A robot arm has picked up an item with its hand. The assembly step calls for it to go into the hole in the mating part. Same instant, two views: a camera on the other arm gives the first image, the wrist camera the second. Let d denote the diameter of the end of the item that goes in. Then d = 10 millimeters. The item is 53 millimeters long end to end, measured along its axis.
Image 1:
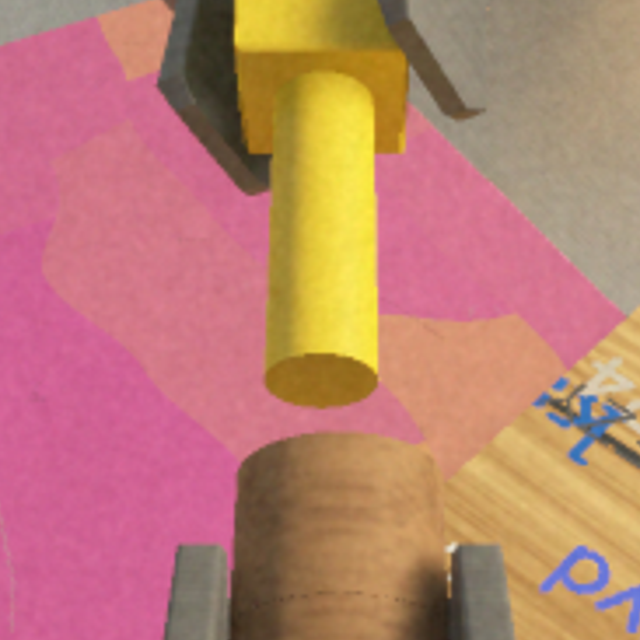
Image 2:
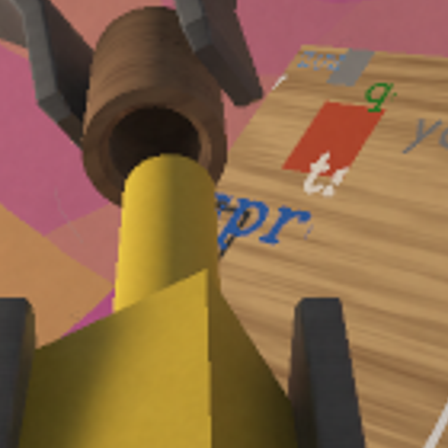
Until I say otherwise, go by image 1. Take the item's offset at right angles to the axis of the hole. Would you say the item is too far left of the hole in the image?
Yes

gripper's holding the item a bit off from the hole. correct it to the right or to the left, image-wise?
to the right

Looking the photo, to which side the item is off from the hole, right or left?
Left

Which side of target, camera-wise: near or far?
Far.

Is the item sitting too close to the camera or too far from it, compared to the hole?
Too far

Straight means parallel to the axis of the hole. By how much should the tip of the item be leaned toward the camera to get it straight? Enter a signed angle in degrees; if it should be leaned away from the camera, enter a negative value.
2°

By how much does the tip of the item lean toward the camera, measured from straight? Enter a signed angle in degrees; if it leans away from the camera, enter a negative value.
-2°

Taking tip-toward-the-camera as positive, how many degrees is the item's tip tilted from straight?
-2 degrees
